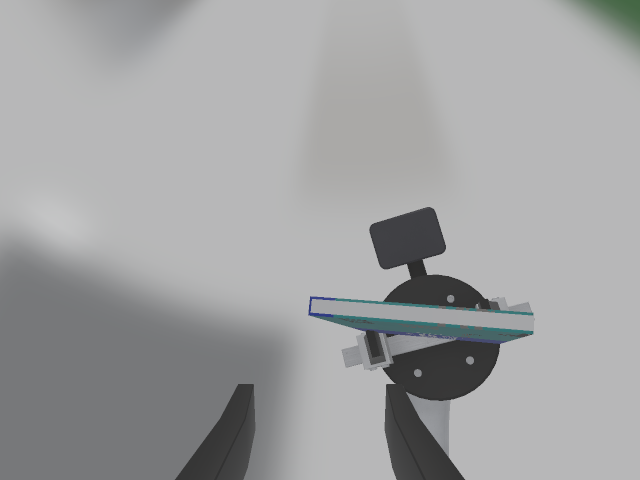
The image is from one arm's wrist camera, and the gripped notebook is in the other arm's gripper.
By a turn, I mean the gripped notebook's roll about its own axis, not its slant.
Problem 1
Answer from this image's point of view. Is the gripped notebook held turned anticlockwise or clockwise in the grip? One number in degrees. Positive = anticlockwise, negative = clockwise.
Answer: -19.5

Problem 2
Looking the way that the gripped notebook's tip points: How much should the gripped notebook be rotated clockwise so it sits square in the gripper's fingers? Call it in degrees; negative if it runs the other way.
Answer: 19.5

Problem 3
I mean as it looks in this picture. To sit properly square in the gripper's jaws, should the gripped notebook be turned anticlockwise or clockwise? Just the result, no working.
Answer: anticlockwise

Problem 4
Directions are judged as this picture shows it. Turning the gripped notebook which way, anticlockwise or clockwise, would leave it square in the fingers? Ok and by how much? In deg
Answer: 19.5° anticlockwise
